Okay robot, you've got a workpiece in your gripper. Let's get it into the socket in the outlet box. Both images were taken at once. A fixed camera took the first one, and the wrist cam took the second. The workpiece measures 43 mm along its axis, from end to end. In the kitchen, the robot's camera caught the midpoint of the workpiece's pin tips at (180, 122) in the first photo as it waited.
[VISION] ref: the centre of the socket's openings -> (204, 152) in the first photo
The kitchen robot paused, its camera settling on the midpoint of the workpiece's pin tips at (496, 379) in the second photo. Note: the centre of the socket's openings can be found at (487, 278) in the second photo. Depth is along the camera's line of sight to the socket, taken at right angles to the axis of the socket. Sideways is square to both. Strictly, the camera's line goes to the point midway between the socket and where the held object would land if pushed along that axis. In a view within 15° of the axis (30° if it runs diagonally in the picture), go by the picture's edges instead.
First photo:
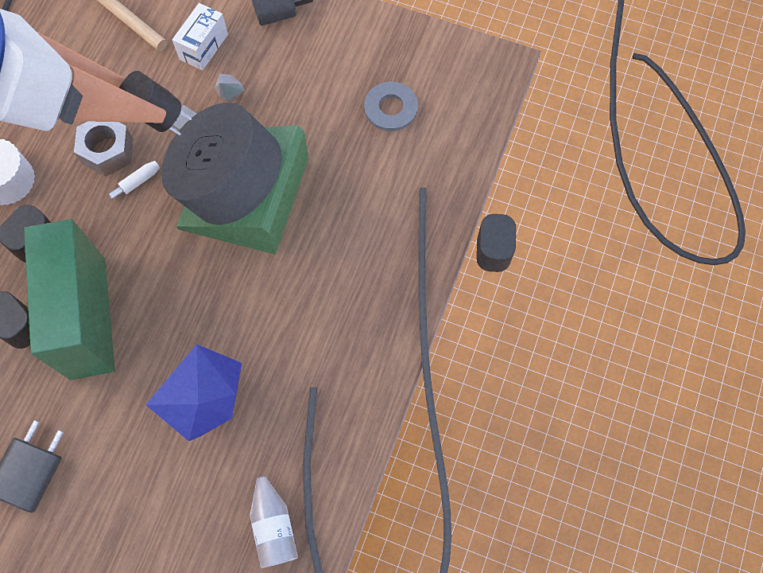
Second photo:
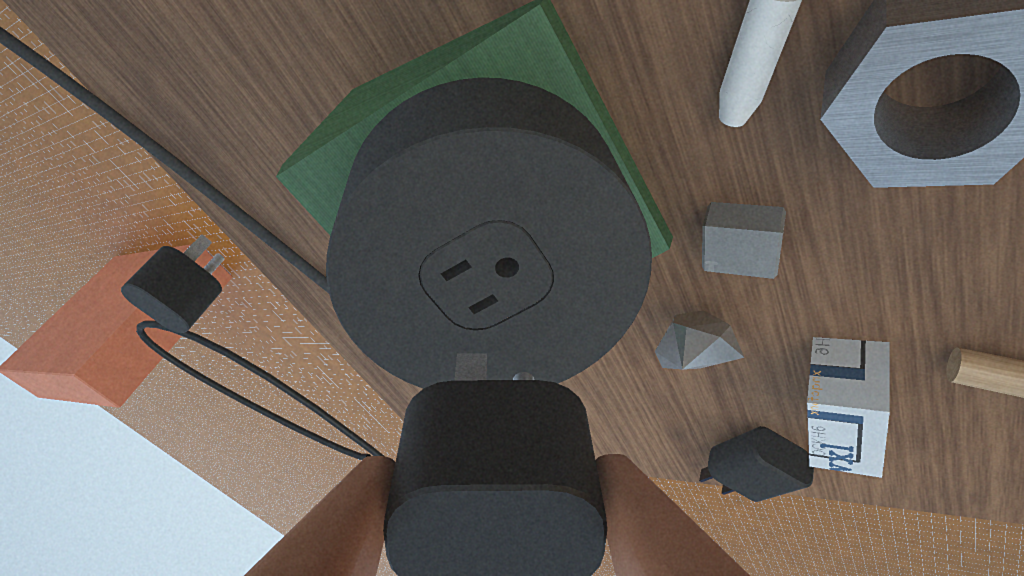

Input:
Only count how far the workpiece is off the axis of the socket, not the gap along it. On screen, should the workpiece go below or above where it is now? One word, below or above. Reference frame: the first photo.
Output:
below

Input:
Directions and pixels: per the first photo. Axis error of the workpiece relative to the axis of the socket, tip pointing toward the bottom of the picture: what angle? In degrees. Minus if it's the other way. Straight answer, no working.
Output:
-7

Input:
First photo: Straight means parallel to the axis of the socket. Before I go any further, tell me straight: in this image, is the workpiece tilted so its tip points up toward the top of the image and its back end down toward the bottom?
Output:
Yes

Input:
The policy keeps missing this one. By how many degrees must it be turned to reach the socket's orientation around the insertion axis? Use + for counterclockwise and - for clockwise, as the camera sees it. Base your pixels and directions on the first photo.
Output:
32°

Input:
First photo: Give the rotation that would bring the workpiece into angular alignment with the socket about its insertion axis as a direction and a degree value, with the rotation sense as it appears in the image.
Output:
anticlockwise 32 deg
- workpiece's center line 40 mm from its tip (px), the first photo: (137, 93)
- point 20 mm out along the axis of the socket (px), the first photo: (186, 137)
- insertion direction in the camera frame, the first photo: [0.48, 0.42, 0.77]
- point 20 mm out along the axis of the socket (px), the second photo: (491, 328)
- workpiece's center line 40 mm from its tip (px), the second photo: (495, 531)
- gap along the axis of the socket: 31.0 mm
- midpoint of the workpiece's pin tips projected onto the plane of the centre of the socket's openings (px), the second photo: (489, 295)
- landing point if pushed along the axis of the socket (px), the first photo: (209, 146)

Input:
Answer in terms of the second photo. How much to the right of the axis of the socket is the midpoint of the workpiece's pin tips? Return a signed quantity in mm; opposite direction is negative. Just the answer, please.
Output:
0.1

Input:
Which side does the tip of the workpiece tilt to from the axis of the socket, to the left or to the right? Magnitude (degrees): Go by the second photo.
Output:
right, 3°
